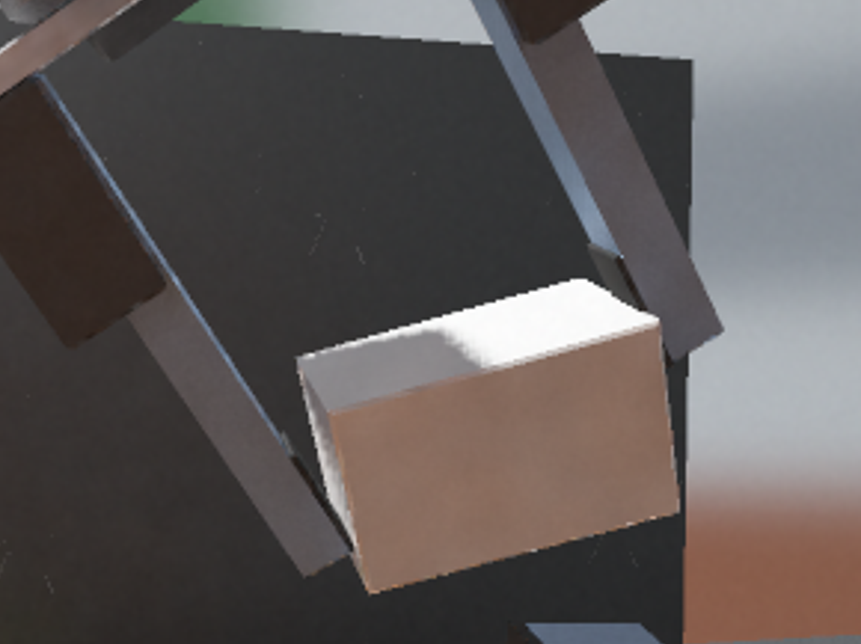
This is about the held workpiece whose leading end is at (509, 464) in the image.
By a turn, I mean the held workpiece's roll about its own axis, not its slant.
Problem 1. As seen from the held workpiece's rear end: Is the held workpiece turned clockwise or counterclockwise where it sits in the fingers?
counterclockwise

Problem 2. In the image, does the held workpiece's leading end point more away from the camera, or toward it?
toward
